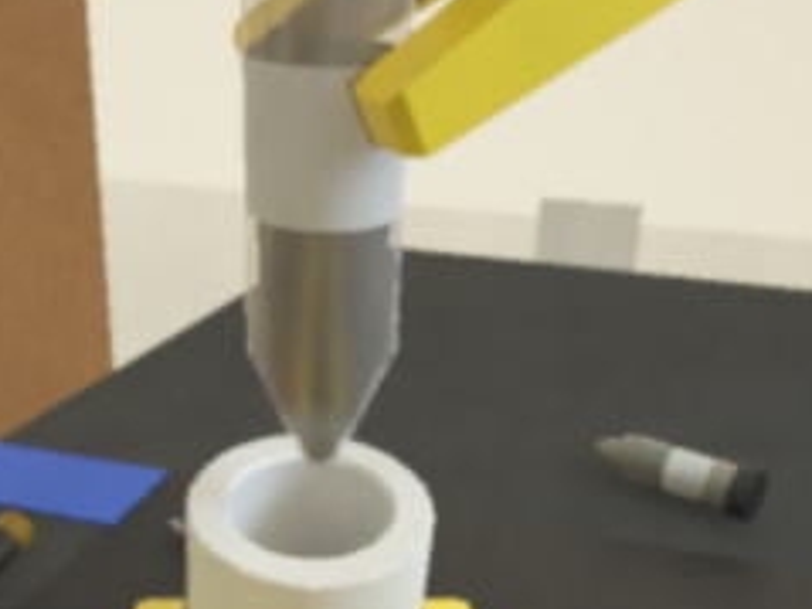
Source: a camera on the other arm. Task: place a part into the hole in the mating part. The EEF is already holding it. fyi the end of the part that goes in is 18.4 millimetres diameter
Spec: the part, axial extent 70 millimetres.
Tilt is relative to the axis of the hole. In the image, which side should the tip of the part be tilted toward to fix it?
Left

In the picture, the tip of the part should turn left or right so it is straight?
left

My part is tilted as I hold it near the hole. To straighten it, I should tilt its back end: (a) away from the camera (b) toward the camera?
b

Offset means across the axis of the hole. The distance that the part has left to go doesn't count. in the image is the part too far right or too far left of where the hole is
too far right

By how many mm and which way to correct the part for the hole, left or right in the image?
0.9 mm left
